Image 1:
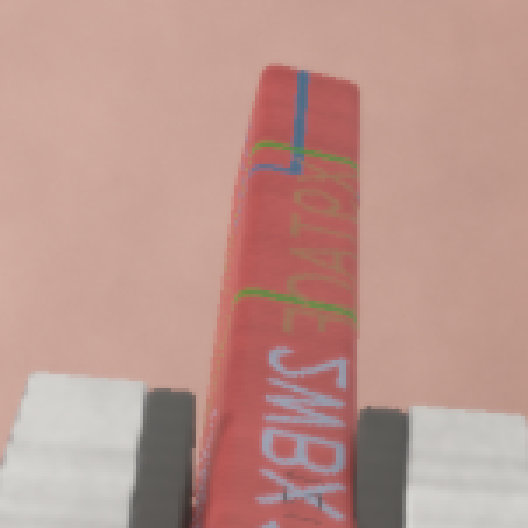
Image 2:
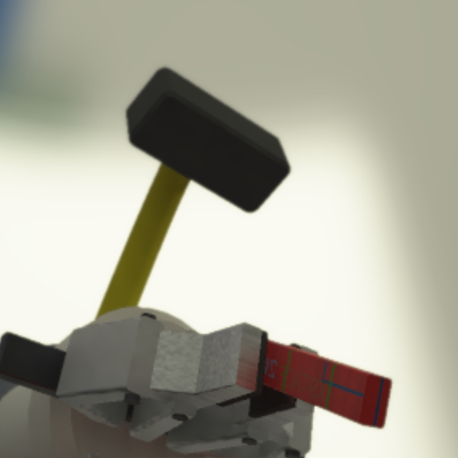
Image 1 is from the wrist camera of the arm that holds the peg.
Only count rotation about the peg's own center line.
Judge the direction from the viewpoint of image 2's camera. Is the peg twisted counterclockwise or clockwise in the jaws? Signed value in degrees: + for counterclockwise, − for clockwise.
8

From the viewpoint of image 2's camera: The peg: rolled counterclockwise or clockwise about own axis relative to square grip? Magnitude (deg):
Counterclockwise, 8°

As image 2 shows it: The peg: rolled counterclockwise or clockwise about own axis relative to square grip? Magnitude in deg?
Counterclockwise, 8°

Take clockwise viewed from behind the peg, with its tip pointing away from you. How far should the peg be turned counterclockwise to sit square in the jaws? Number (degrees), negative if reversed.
8
